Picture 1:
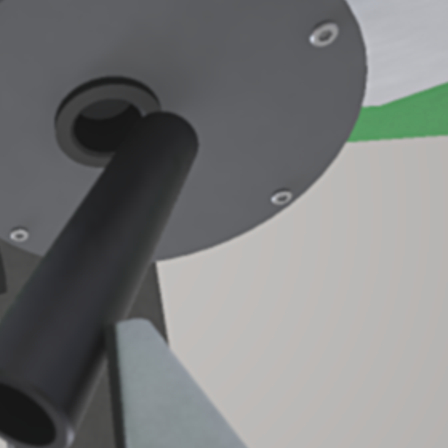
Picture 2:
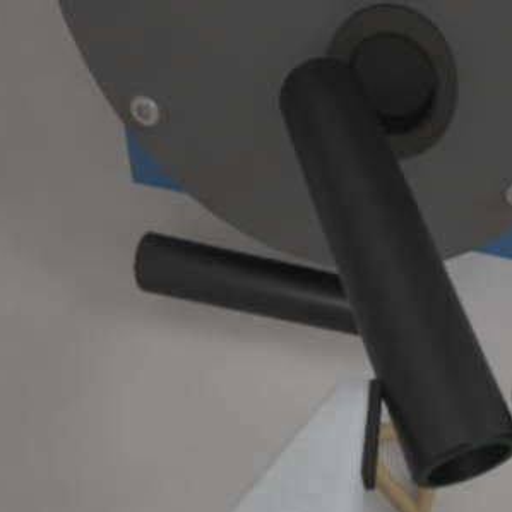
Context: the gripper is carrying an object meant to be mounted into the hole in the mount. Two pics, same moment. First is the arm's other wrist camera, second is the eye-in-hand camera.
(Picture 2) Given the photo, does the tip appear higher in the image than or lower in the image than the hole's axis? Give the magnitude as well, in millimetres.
higher, 0.7 mm

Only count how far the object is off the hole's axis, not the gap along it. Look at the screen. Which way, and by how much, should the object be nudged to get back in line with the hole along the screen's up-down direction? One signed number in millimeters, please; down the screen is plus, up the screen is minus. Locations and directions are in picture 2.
+0.7 mm

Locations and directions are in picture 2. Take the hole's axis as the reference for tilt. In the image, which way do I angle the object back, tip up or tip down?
Tip down

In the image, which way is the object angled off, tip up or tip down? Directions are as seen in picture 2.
Tip up

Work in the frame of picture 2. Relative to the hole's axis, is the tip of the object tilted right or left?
left

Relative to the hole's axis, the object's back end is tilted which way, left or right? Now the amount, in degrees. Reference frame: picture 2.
right, 20°
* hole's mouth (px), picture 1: [109, 129]
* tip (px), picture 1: [163, 143]
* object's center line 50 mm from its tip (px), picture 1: [100, 256]
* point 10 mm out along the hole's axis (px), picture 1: [113, 153]
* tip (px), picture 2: [322, 100]
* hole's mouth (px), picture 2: [390, 90]
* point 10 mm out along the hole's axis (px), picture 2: [387, 102]
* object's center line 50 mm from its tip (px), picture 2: [395, 281]
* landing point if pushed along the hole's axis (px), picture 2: [329, 86]
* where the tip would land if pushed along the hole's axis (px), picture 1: [156, 115]
